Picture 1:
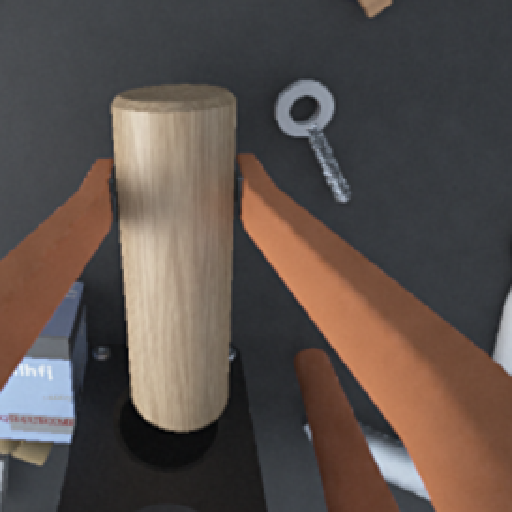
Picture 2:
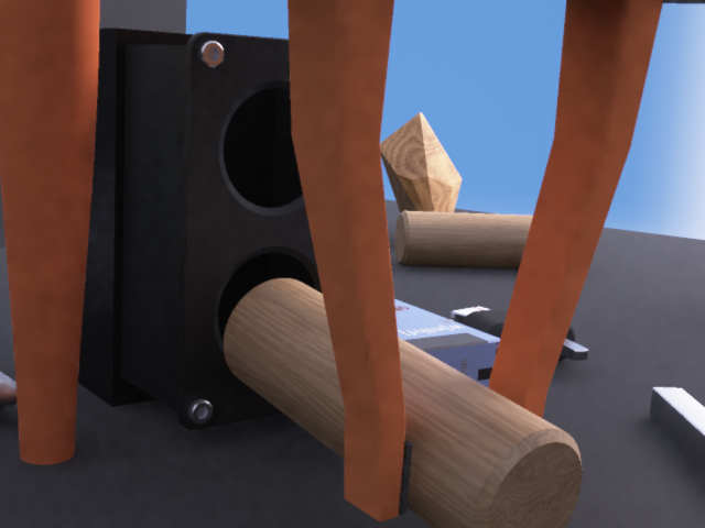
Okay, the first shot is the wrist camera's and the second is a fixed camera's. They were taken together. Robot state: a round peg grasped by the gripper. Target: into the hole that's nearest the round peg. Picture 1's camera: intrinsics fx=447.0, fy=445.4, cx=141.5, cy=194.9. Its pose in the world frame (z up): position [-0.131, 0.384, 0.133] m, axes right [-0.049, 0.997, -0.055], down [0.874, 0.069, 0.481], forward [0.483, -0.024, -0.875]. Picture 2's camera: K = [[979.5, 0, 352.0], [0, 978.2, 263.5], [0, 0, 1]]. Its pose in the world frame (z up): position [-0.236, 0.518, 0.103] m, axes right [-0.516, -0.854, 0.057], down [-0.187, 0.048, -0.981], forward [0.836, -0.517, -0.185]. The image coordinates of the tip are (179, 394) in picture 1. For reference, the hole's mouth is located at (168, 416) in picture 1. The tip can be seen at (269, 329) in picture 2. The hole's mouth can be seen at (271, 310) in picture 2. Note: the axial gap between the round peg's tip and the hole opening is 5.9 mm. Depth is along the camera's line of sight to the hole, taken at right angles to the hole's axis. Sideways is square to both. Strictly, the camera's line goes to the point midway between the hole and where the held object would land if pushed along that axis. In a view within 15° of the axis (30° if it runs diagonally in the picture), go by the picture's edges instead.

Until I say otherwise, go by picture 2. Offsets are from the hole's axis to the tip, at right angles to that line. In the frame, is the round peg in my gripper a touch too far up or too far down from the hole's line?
down
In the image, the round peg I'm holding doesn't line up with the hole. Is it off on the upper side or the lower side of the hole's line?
lower
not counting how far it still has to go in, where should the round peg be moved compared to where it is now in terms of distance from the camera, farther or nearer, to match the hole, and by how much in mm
farther, 2.1 mm
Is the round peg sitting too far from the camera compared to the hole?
No
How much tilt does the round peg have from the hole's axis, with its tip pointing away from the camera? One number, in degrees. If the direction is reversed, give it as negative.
-3
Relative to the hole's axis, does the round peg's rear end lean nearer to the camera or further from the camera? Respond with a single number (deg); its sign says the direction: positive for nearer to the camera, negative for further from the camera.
-3
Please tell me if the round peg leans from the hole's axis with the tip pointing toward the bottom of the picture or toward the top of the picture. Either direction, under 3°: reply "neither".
up
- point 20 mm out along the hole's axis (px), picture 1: (166, 375)
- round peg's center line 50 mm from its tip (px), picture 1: (176, 265)
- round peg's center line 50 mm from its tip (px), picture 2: (380, 402)
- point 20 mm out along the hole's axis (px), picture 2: (311, 326)
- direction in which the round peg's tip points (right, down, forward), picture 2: [-0.59, -0.30, 0.75]
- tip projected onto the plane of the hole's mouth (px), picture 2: (258, 324)
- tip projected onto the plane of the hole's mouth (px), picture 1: (179, 406)
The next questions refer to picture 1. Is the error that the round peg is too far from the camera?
Yes
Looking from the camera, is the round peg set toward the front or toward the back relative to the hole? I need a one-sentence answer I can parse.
It is set toward the back.
